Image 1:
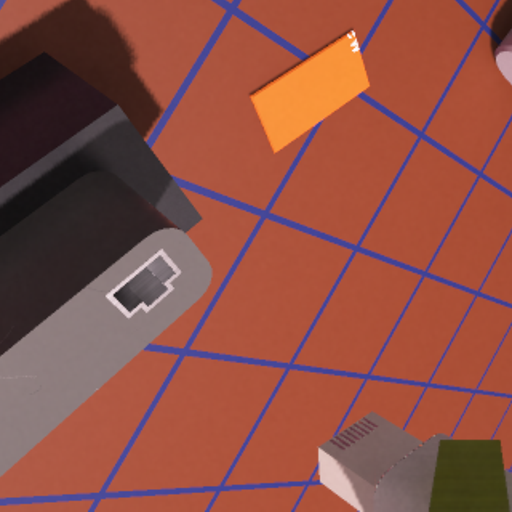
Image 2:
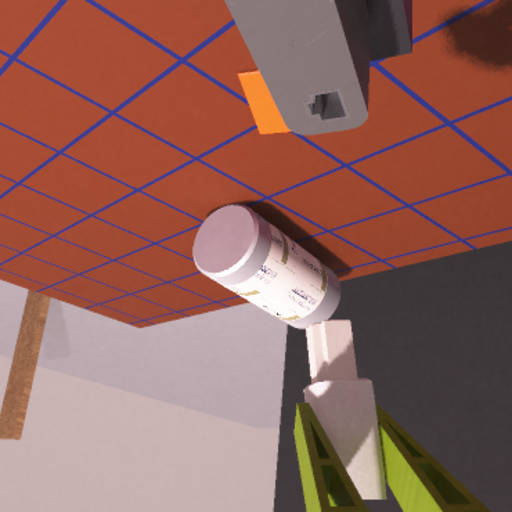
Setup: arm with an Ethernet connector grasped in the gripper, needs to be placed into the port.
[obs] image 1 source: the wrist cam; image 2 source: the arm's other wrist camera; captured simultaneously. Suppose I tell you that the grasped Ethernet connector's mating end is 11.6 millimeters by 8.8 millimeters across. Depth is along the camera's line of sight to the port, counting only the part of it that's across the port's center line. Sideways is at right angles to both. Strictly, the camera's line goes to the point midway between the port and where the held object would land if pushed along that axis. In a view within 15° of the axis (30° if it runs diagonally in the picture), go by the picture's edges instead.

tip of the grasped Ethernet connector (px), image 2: (329,325)
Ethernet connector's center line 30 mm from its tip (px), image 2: (343,445)
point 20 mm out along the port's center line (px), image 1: (192,330)
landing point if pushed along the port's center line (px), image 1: (153,264)
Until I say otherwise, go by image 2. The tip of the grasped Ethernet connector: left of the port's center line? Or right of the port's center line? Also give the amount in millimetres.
right, 3 mm
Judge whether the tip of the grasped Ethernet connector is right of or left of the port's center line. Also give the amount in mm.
right, 3 mm
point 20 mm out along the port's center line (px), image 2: (325,165)
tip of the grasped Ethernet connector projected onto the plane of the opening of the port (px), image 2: (340,112)
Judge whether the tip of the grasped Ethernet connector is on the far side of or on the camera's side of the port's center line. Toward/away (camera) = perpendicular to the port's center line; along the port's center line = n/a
far side
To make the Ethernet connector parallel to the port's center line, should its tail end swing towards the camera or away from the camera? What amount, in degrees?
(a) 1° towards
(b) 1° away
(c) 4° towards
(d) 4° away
c
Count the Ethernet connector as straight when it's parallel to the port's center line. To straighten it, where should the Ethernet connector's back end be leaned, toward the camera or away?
It should be leaned toward the camera.
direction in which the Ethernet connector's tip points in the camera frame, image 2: [-0.02, -0.95, 0.32]
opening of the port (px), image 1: (144,283)
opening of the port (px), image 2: (329,106)
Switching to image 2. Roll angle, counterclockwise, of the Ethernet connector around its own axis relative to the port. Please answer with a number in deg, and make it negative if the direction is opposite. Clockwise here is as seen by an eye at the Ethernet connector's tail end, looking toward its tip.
-30
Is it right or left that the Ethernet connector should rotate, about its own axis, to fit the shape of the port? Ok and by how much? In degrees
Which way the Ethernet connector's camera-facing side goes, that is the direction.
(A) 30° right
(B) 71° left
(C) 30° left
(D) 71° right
C
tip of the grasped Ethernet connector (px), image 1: (345,444)
